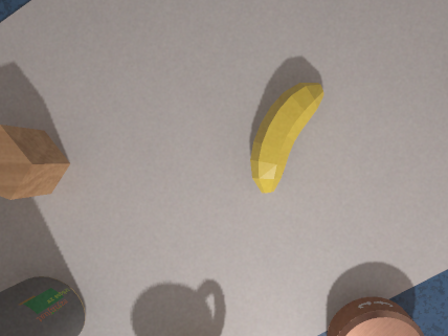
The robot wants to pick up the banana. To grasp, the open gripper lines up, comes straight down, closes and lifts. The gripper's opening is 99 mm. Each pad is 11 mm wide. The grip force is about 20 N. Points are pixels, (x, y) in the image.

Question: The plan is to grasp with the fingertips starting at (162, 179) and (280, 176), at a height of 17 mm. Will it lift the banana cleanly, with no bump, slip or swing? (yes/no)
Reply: no
